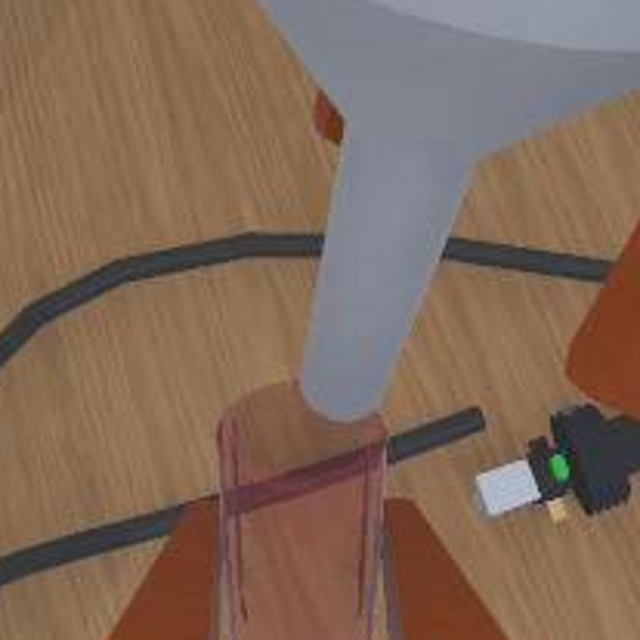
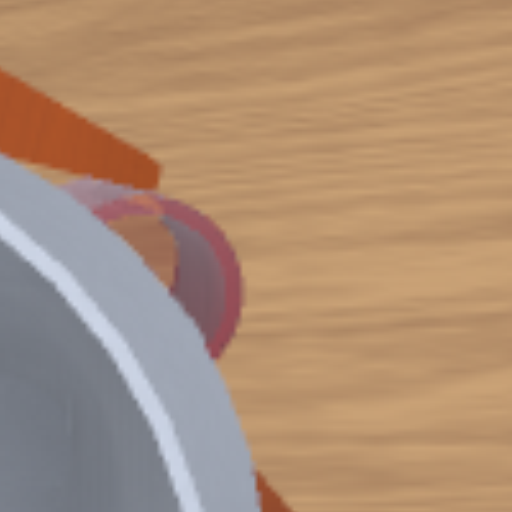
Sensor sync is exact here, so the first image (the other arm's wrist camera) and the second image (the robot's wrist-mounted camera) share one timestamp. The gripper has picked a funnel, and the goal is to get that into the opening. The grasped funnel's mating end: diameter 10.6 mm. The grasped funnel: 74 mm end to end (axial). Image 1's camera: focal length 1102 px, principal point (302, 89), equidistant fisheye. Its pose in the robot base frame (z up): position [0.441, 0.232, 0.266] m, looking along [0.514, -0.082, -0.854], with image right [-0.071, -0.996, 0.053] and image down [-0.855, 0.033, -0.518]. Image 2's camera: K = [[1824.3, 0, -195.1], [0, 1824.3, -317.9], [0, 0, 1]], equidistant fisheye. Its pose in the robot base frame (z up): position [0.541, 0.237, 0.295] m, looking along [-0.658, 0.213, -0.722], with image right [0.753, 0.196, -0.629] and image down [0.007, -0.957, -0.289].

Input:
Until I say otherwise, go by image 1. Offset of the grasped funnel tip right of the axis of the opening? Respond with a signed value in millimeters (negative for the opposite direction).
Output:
4.0

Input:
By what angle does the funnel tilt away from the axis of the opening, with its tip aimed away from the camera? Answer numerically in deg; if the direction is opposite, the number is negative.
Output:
21

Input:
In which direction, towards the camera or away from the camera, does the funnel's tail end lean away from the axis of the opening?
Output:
Towards

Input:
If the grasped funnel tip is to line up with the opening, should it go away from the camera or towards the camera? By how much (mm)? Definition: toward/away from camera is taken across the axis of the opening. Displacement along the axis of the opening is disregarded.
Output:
1.8 mm towards

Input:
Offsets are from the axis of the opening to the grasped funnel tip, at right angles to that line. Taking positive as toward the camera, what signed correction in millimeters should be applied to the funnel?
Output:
+1.8 mm

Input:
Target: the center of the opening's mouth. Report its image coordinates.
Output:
(301, 429)

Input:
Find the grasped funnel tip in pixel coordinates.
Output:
(341, 385)

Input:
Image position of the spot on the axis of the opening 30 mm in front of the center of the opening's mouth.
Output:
(301, 162)

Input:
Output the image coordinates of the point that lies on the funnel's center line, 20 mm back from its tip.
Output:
(377, 264)

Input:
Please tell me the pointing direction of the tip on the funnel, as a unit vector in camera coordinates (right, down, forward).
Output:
[-0.12, 0.72, 0.68]

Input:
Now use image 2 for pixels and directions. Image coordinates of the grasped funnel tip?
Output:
(155, 354)

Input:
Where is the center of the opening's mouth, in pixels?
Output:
(143, 296)

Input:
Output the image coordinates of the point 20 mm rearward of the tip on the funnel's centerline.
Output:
(85, 396)

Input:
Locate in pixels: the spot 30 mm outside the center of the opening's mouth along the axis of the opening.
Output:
(200, 342)

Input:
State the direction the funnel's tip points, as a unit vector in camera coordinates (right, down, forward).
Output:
[0.43, 0.19, 0.88]

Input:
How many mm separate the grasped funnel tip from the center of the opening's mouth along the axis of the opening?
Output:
4.4 mm

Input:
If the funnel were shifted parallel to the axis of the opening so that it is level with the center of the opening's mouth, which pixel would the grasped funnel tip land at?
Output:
(148, 347)

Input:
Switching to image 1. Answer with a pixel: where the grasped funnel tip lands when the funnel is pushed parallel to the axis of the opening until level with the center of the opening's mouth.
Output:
(341, 419)
